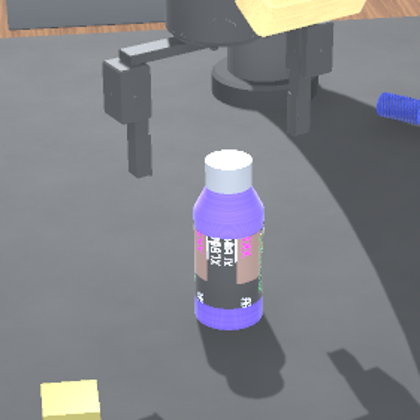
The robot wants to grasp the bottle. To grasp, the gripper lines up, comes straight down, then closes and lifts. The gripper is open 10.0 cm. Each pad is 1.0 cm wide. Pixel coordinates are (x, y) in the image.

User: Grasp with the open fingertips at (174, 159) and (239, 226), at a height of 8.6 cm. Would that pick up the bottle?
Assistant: No.
